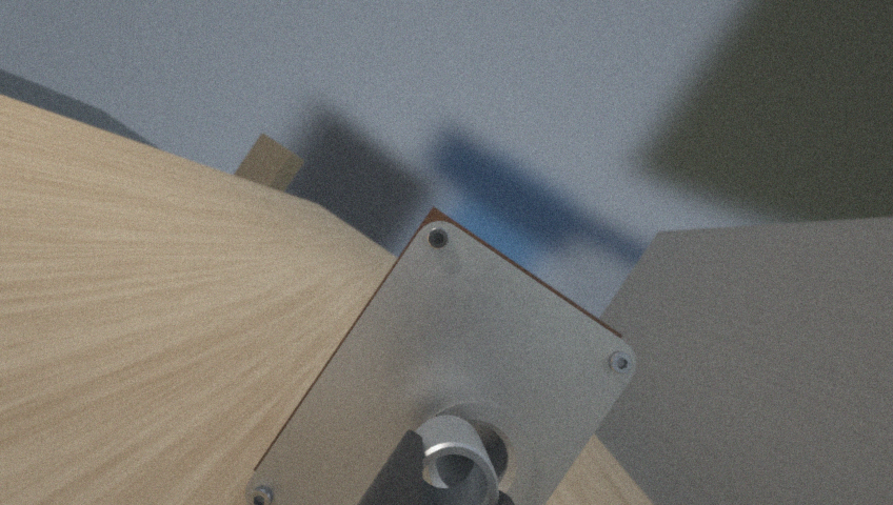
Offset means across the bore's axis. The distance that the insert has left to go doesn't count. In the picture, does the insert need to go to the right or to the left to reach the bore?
It needs to go to the right.
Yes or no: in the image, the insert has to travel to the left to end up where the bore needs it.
No
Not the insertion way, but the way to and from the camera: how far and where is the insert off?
7 mm too close to the camera
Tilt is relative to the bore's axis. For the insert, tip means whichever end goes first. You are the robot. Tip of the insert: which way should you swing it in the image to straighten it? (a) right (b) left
a
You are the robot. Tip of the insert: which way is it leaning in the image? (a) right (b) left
b
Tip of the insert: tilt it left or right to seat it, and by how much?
Right by 5.1°
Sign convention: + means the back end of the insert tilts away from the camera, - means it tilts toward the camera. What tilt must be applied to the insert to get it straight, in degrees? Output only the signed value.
+7.5
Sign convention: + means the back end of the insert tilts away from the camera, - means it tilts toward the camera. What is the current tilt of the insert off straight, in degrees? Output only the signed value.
-7.5
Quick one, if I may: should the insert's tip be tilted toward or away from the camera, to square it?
Toward
